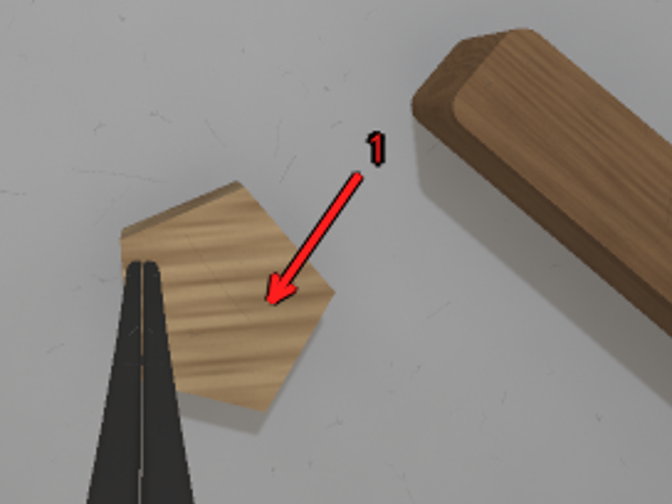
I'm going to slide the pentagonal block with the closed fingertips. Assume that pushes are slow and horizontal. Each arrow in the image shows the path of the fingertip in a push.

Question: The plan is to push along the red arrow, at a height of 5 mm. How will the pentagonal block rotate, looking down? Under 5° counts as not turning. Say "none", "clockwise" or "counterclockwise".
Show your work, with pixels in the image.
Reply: The push goes from [357, 176] to [272, 299].
In the image, it goes mostly down.
The center of mass is at [216, 293].
The push's line passes right of the center of mass.
Pushing down, right of the center of mass, turns it clockwise.
Answer: clockwise
